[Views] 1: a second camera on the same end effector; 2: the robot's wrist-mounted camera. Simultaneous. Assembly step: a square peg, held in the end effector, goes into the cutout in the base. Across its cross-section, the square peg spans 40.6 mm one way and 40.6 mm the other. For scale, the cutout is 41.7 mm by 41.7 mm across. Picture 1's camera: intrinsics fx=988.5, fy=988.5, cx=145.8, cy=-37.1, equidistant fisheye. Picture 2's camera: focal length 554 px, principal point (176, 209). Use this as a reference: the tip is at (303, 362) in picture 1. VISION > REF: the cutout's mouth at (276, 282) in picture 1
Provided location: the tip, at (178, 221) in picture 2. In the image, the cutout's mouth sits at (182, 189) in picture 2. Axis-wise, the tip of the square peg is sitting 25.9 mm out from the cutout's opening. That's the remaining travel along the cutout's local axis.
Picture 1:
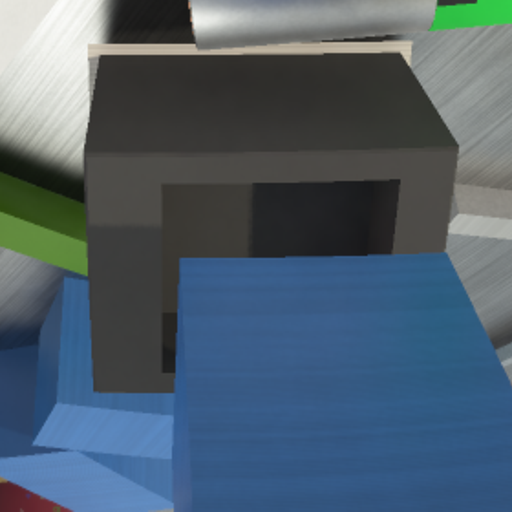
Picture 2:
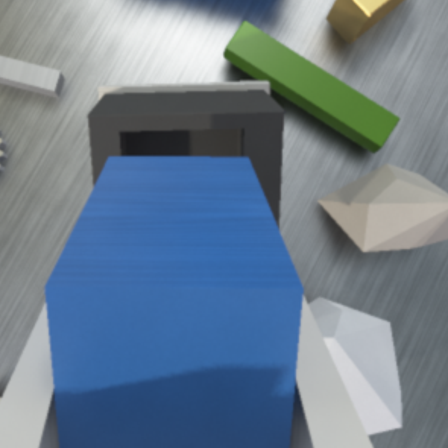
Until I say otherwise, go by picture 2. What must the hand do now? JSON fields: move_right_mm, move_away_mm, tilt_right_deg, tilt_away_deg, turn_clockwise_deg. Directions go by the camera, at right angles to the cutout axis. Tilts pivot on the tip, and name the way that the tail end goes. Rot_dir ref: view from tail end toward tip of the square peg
{"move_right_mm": 1.7, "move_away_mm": -1.7, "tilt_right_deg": 1, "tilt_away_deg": 0, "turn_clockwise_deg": -1}

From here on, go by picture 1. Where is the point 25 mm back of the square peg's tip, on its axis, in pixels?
(327, 471)

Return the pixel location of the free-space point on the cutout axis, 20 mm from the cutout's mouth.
(288, 349)

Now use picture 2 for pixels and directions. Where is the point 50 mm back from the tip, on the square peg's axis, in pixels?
(176, 305)

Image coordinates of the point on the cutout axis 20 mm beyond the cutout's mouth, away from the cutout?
(183, 209)

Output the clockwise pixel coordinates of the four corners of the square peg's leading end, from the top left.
(109, 156), (248, 156), (242, 281), (114, 280)

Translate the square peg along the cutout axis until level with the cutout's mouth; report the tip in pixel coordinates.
(178, 194)

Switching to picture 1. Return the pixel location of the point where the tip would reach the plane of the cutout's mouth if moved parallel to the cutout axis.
(286, 274)

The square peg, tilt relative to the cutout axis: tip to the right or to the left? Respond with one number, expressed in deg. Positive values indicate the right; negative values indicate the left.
-1
